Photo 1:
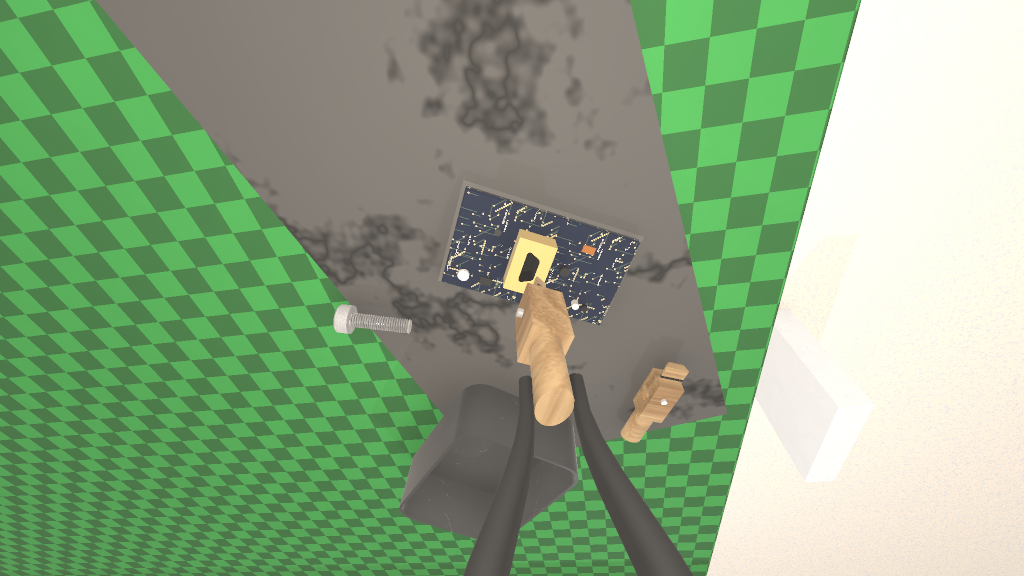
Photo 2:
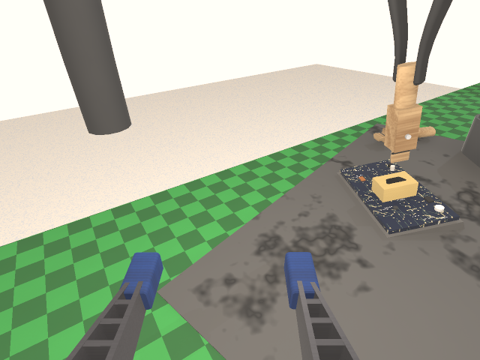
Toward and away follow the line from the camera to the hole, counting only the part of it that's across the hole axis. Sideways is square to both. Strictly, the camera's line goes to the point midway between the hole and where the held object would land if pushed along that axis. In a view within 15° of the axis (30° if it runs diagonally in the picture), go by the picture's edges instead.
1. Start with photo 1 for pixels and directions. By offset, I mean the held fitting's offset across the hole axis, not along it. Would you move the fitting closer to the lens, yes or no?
Yes
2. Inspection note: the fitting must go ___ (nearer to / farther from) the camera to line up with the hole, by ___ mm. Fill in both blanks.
Nearer to, 4.4 mm
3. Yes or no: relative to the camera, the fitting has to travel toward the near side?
Yes
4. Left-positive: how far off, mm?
-2.5 mm
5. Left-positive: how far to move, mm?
2.5 mm
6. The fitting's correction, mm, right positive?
-2.5 mm
